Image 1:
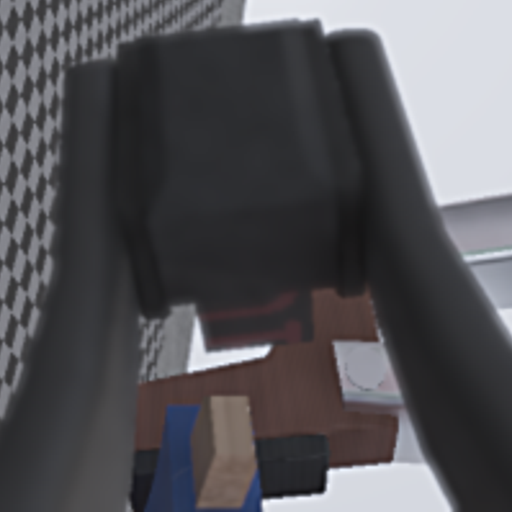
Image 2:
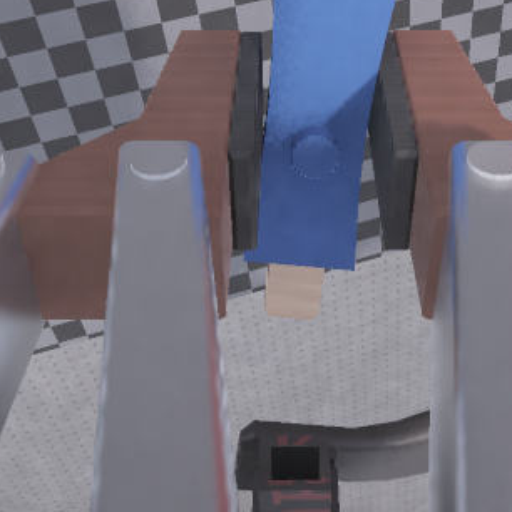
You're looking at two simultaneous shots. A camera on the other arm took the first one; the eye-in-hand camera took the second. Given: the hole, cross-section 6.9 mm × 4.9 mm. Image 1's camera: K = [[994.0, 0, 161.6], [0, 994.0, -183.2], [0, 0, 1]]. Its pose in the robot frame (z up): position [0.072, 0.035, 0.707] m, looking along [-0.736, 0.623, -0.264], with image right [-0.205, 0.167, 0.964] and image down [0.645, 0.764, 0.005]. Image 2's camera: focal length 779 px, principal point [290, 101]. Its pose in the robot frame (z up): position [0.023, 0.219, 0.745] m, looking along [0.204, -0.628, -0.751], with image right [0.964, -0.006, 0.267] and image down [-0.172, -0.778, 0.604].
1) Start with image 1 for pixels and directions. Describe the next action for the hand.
Swing the gripped insert's tail end 16.5 degrees to the right and 6.9 degrees further from the camera, pivoting on its tip. Shift the gripped insert 0.004 m to the right. Then slide it straight in.
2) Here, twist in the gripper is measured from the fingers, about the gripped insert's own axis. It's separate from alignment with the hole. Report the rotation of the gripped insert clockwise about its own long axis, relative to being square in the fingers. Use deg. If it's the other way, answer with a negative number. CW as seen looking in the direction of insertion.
-0.8
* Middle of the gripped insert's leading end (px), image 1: [232, 424]
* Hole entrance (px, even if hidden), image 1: [250, 279]
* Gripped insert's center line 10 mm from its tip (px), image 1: [212, 477]
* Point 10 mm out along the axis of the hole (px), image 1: [258, 335]
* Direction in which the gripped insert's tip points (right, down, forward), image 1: [0.16, -0.84, -0.51]
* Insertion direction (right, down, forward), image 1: [-0.12, -0.76, -0.64]
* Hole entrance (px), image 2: [294, 462]
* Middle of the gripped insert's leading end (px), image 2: [290, 308]
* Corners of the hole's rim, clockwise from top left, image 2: [270, 446], [318, 445], [319, 479], [269, 479]
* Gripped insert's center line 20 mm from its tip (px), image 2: [309, 160]
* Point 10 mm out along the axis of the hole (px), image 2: [293, 422]
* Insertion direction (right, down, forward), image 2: [0.02, 0.81, 0.59]
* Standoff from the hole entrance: 0.029 m
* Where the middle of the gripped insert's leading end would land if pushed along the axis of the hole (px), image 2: [294, 438]
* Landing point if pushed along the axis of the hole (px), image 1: [204, 284]
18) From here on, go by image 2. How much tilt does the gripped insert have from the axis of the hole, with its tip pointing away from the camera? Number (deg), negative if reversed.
-16.1
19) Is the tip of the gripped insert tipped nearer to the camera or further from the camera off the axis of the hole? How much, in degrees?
16.1 degrees nearer
